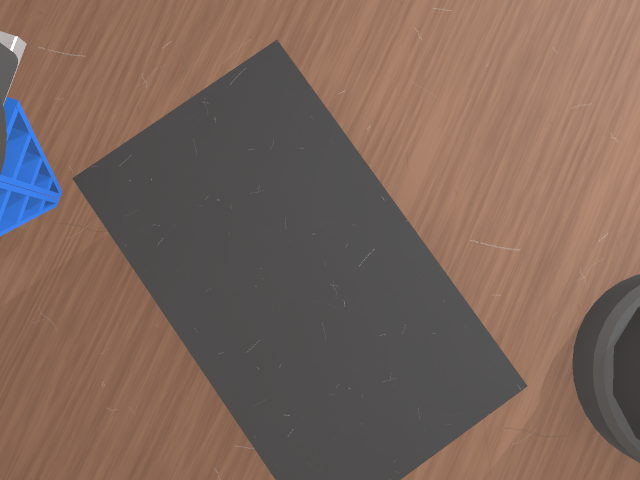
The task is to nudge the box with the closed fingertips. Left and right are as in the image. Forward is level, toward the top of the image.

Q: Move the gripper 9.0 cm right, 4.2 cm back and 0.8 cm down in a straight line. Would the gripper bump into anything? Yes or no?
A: Yes
